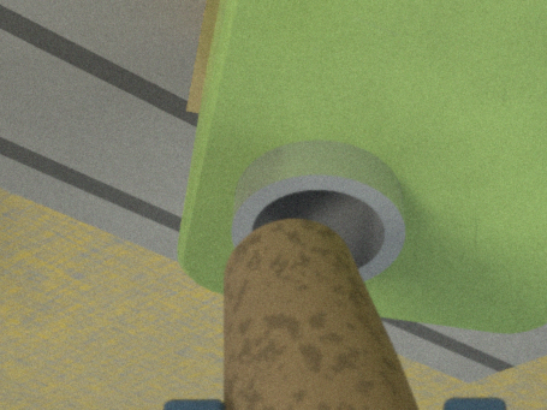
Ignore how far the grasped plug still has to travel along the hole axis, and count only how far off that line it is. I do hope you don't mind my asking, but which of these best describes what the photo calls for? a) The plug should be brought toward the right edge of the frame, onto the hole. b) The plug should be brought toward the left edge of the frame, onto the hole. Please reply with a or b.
a
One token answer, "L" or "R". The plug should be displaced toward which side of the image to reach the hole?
R
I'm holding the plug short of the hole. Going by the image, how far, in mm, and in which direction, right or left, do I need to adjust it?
4 mm, right
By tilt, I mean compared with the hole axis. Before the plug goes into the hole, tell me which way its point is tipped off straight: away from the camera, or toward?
Away
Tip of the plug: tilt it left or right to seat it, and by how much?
Right by 10°
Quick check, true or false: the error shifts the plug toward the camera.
True
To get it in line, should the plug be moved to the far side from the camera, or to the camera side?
To the far side from the camera, 17 mm.
